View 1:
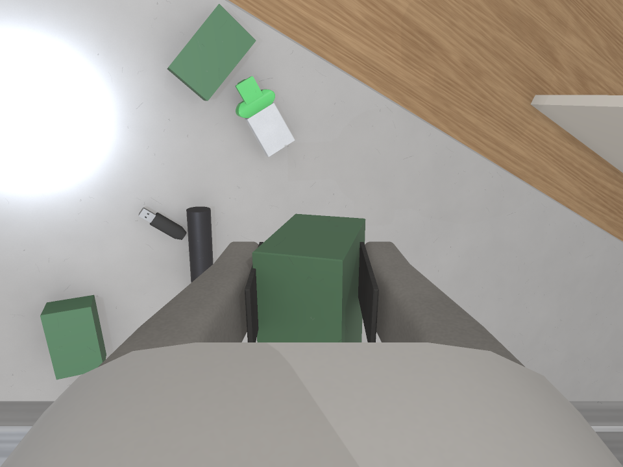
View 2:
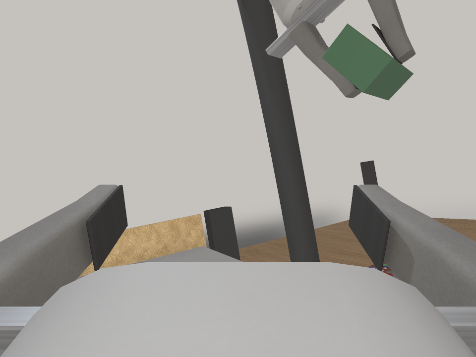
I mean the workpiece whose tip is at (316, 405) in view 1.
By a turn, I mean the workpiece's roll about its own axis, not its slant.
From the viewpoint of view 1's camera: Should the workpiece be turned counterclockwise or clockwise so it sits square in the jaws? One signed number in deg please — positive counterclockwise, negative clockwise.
16
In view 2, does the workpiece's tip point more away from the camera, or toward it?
Toward
